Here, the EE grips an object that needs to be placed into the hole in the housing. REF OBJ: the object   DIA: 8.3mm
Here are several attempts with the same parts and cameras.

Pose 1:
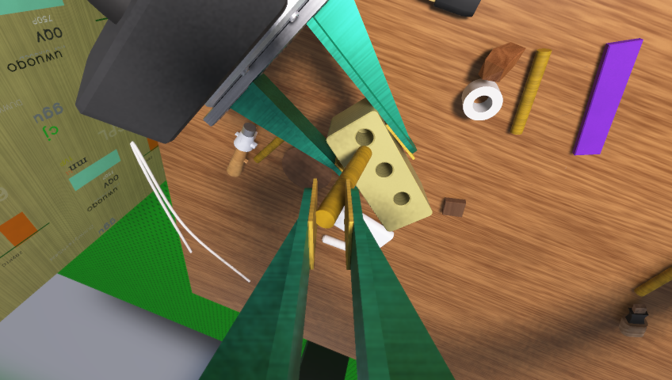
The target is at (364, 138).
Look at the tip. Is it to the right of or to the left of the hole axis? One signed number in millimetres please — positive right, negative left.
-0.5
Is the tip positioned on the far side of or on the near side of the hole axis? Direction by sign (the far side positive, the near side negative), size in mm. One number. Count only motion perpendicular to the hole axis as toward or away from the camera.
7.8

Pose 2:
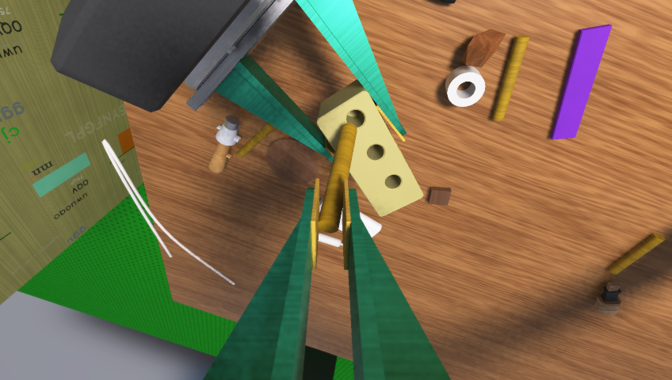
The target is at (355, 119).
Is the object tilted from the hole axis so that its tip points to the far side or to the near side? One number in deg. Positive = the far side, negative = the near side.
-16.1
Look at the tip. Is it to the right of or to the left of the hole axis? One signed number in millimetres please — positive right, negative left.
-4.2
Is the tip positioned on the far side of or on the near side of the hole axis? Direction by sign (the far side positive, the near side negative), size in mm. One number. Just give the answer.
3.0

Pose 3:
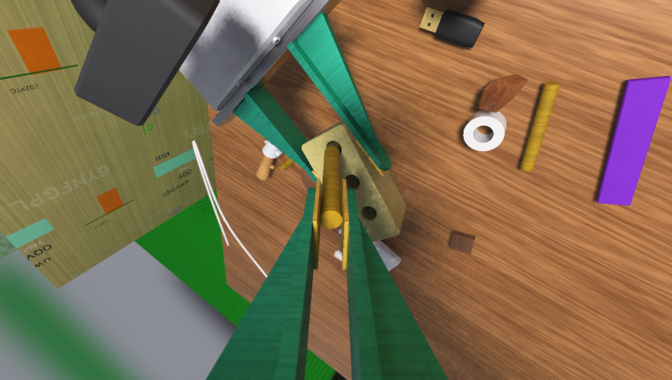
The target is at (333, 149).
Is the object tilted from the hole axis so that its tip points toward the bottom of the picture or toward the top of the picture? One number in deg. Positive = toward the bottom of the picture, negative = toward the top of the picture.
-5.0
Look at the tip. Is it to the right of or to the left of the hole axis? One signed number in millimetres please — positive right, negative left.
1.8
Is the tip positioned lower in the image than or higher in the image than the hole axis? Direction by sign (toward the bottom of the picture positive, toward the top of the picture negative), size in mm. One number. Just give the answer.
-0.4

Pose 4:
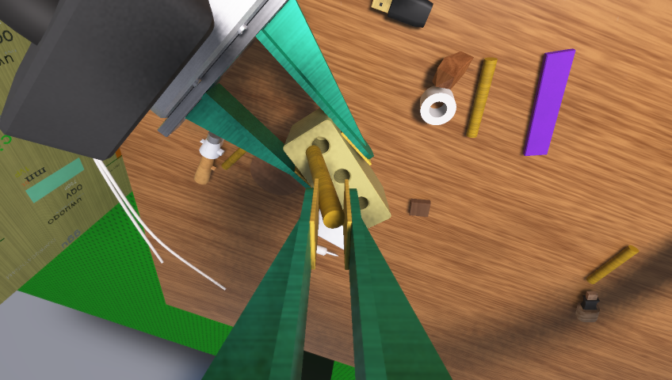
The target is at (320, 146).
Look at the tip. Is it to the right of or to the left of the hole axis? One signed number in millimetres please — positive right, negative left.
-3.4
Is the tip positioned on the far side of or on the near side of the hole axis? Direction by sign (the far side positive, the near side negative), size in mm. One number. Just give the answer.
3.8

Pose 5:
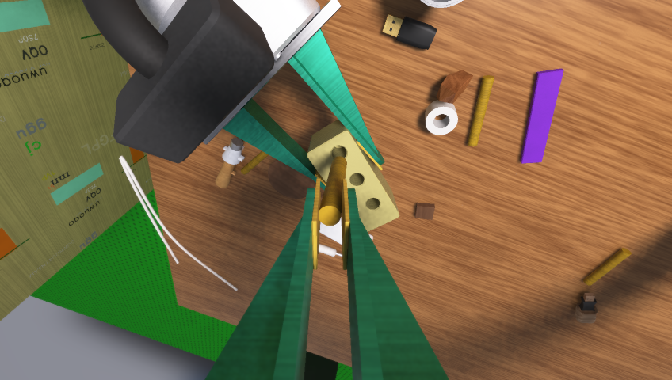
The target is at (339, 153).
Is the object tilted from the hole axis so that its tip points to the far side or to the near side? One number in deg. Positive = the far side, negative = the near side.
6.0
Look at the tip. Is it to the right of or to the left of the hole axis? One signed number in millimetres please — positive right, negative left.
0.2
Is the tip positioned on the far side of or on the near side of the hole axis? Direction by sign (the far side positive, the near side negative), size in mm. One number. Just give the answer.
-2.5
